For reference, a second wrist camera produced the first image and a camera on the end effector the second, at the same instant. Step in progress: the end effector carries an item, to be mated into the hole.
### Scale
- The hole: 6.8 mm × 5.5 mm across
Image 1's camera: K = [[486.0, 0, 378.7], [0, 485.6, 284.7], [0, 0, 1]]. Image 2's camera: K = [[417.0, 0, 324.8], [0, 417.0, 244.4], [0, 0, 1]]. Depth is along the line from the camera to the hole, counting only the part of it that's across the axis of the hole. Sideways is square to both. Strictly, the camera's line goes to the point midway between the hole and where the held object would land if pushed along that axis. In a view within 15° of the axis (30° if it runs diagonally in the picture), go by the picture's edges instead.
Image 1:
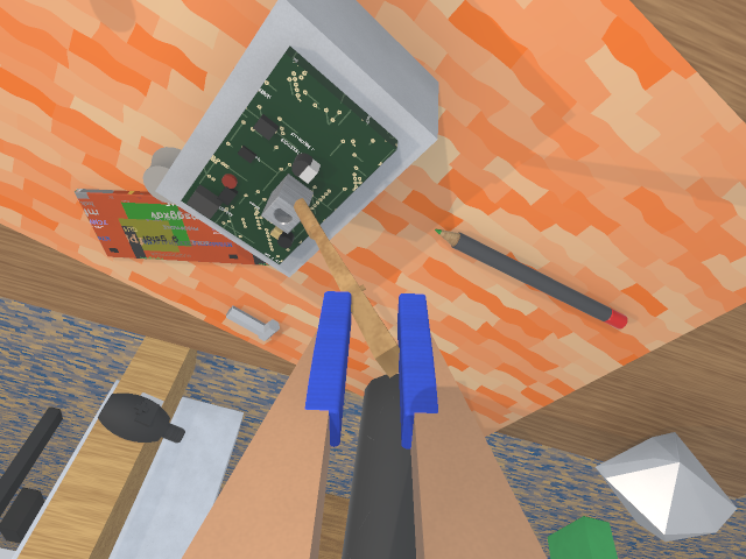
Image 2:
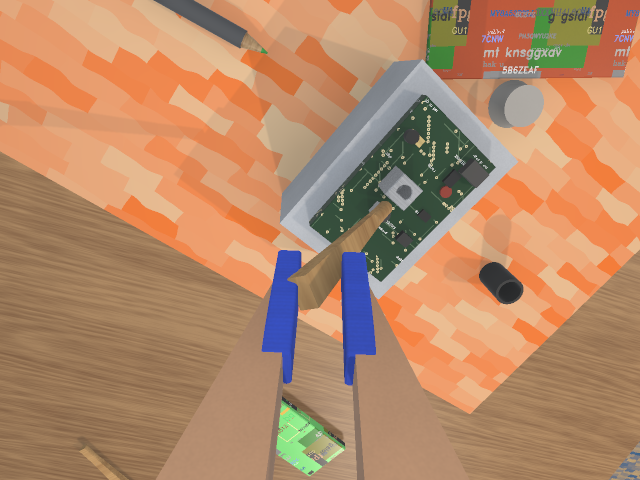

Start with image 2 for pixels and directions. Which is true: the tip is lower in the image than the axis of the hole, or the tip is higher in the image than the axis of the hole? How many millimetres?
lower, 6.2 mm

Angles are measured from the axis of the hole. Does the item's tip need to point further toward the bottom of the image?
Yes

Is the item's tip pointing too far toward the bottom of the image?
No

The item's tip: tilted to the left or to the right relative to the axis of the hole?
right

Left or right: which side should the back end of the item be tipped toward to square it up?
Right

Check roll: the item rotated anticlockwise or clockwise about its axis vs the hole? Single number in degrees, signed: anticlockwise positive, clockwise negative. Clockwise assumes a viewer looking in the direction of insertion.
-26

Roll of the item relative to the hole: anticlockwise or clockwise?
clockwise
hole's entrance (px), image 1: (282, 216)
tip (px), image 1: (302, 205)
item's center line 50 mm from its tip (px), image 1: (351, 290)
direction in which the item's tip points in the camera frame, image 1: [-0.40, -0.61, 0.69]
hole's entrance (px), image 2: (404, 192)
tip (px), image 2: (385, 207)
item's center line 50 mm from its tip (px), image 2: (342, 252)
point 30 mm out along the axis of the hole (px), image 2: (424, 214)
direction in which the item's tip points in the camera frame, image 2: [0.41, -0.38, 0.83]
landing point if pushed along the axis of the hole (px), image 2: (384, 206)
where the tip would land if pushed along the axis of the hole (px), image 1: (302, 203)

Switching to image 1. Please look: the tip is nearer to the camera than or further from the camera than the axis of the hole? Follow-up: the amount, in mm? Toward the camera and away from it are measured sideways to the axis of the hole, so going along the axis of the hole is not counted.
nearer, 9.0 mm

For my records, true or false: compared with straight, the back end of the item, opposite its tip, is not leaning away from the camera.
True

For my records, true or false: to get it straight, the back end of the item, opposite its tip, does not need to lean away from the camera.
False
